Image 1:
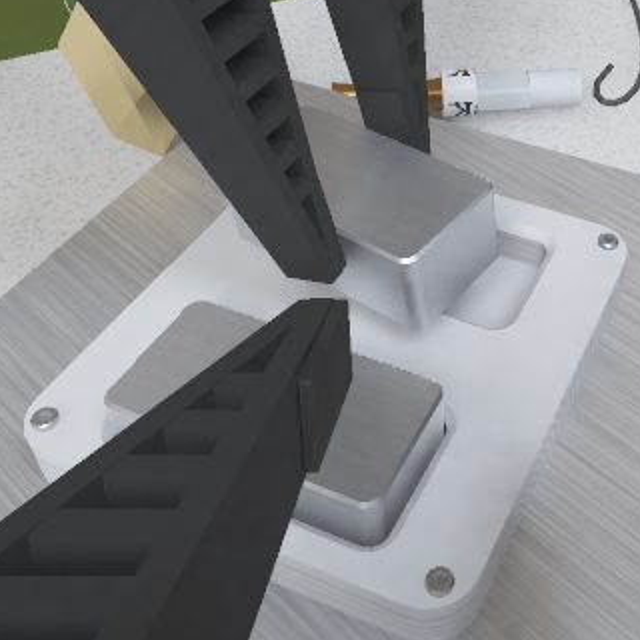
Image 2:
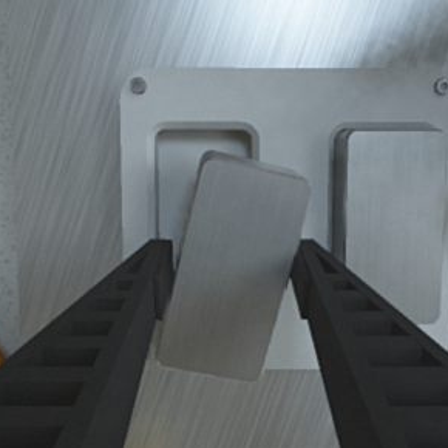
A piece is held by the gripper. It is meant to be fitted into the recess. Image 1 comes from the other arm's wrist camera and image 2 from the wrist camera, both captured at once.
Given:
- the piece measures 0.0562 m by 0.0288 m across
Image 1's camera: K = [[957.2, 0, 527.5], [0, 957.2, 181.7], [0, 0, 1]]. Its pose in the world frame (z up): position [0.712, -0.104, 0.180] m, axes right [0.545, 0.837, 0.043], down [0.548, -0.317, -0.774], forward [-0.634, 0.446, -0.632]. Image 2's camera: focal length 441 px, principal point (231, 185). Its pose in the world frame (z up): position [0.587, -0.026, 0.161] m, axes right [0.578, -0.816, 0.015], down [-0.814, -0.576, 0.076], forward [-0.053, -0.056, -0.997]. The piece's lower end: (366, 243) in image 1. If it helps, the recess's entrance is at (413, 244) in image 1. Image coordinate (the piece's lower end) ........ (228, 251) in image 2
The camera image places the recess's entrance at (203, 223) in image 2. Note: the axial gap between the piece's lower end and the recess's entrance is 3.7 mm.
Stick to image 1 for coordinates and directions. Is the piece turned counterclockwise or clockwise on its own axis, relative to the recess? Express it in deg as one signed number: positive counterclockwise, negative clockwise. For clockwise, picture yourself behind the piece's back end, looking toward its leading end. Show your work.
Across its leading end, its midline runs from (323, 281) to (406, 209)
Matched to the recess, that would run from (335, 285) to (395, 205)
So it's rolled about 14° clockwise
So: -14
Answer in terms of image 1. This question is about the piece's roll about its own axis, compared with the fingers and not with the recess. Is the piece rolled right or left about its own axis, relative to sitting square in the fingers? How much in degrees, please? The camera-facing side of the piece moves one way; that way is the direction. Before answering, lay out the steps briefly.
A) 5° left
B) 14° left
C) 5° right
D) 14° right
Across its leading end, its midline runs from (323, 281) to (406, 209)
Square in the fingers, that would run from (335, 285) to (395, 205)
So it's rolled about 14° left
So: B
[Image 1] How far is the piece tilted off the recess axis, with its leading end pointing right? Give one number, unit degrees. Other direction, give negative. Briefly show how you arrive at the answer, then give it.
Leading end at (366, 243)
20 mm back along its center line: (351, 174)
If it were straight, that would be at (360, 174)
The difference has a component of 9.5 px left
At about 4.83 px/mm, that's 9.5 / 4.83 = 2.0 mm
Its back end leans asin(2.0 / 20) = 6° that way, so its leading end points right
So: 6
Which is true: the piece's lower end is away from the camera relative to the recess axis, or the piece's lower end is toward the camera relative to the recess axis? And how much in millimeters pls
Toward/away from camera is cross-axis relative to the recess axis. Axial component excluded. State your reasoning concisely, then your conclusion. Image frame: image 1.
Leading end at (366, 243), recess at (413, 244)
Gap along the axis ≈ 3.7 mm
Pushed straight in, it lands at (367, 255)
Its miss has a component of 7.8 px toward the camera
Scale that way ≈ 3.01 px/mm
Offset = 7.8 / 3.01 = 2.6 mm
So: toward, 2.6 mm
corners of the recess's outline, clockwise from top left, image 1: (337, 175), (552, 239), (503, 327), (269, 250)
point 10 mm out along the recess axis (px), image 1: (411, 211)
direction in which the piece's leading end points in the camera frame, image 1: [0.05, 0.77, 0.64]
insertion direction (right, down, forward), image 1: [-0.04, 0.77, 0.63]
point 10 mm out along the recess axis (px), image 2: (201, 229)
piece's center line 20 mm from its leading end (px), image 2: (232, 276)
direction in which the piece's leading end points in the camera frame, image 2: [-0.06, -0.16, 0.98]
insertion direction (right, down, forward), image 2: [-0.02, -0.08, 1.00]
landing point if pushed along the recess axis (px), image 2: (228, 248)
